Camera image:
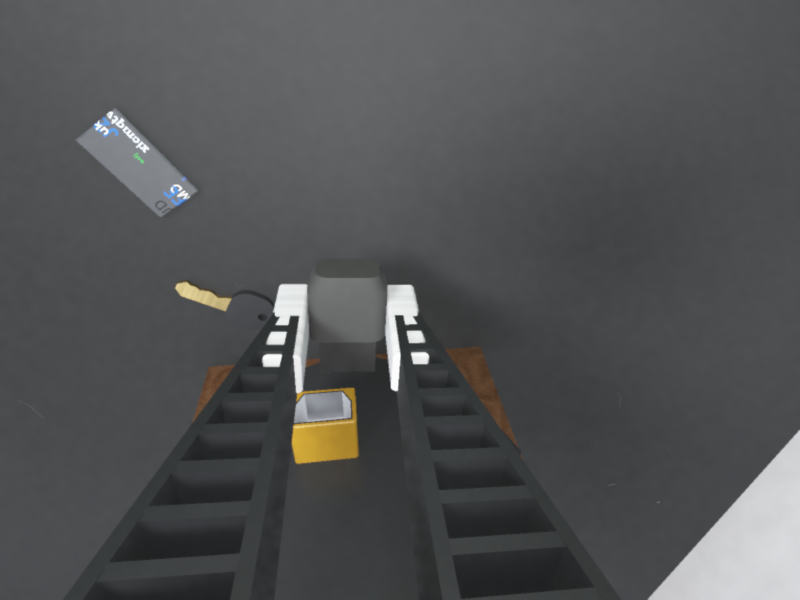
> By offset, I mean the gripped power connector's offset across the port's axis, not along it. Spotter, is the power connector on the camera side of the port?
No
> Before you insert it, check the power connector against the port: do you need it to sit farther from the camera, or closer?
Closer
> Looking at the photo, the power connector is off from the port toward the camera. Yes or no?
No
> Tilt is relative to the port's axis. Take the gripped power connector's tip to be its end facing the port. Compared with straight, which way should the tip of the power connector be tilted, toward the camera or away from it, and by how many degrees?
Away from the camera, 3°
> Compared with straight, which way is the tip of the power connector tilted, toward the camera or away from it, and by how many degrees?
Toward the camera, 3°
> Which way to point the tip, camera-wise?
Away from the camera.
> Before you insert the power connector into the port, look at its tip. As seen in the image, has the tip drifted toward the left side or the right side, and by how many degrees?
The left side, 3 degrees
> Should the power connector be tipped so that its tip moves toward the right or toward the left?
Its tip should move toward the right.
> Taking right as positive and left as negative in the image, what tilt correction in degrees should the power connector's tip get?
3°
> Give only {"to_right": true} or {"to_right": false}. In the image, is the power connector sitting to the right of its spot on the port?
{"to_right": true}
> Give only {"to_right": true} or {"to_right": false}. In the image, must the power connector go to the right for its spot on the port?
{"to_right": false}
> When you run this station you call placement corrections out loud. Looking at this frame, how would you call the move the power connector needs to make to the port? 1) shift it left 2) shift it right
1
